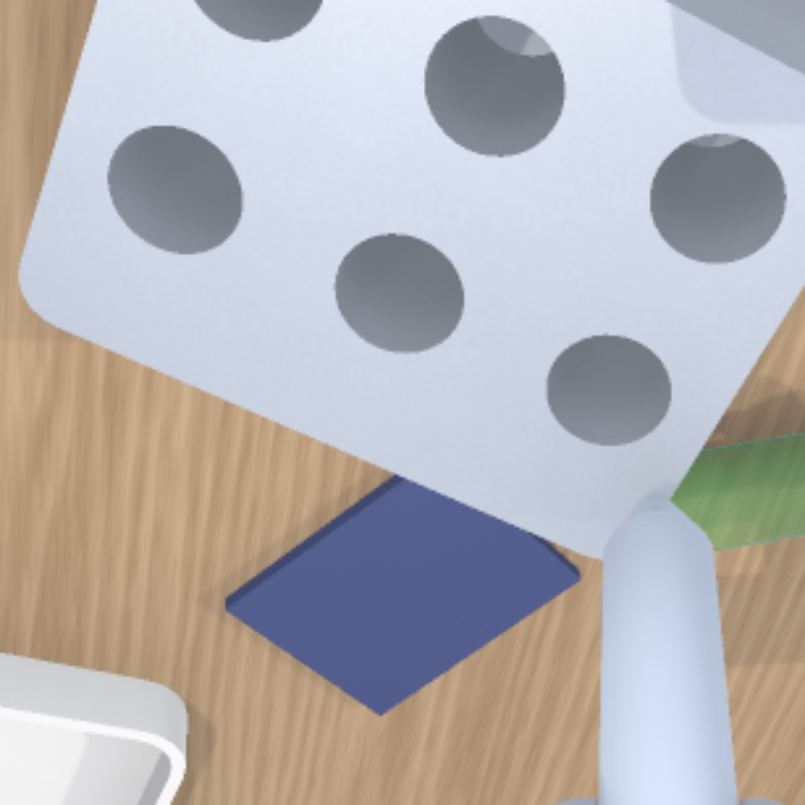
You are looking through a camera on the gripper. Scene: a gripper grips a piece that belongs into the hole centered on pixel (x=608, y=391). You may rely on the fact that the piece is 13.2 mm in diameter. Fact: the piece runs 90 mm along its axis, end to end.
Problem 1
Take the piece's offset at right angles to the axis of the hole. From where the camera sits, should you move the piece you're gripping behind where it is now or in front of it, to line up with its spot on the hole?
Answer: In front
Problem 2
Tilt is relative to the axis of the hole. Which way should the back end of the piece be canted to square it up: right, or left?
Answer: It should be canted left.
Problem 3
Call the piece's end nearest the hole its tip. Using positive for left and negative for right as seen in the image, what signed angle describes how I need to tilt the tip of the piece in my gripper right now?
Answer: -2°
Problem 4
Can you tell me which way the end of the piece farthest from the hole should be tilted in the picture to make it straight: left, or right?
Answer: Left
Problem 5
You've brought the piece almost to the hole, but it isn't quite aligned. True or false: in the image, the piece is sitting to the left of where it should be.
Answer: False
